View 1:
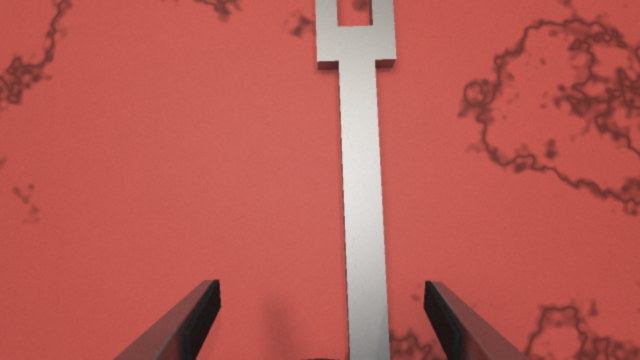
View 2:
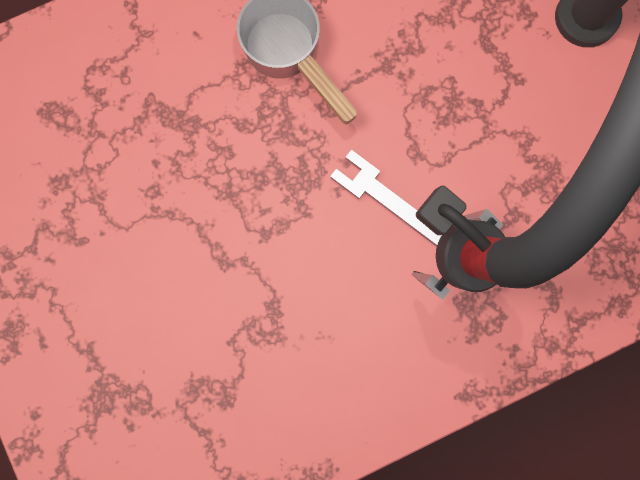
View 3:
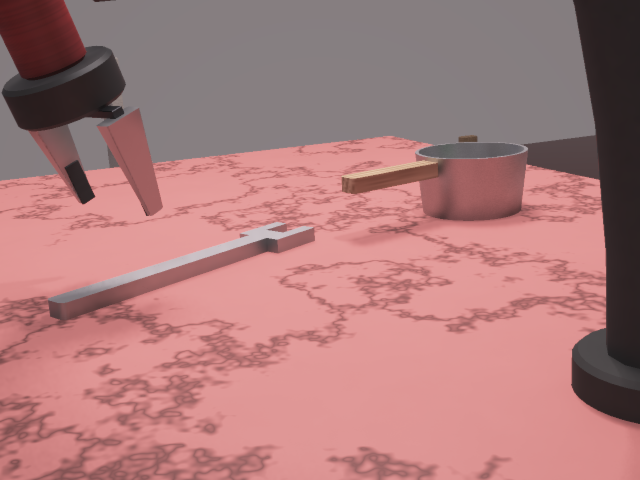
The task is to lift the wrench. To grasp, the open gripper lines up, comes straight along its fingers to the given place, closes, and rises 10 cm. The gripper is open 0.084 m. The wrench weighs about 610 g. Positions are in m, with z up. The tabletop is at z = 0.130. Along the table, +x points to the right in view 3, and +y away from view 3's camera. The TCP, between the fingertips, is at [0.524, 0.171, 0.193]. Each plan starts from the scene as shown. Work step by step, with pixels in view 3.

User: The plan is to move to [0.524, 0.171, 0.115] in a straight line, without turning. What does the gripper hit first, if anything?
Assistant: Path of the gripper's tip: [119, 206] to [130, 300]
Height above the table: 0.063 m to -0.015 m
After 0.061 m, a finger hits the table at [156, 294].
Answer: The table

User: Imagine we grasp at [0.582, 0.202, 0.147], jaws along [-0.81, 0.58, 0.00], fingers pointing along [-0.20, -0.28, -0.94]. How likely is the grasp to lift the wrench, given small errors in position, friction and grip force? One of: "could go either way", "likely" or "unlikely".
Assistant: Open fingertips: [168, 242] and [242, 253]
Their height above the table: 0.017 m
Way in: clear.
Between the pads: nothing. They close 0.002 m short of it.
Answer: unlikely

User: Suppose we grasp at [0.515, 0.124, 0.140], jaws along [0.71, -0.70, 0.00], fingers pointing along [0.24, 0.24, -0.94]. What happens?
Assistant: Open fingertips: [71, 279] and [132, 299]
Their height above the table: 0.010 m
Way in: clear.
The fingers overlap it by 0.005 m from their tips.
Width at the pads: 0.021 m
Once gripped, the pads press on it about 5° from head-on.
Weight: about 610 g
Center of mass: [202, 261]
That's more twist than the pads can resist.
Answer: It swings in the fingers, since they grip too far from its center of mass.
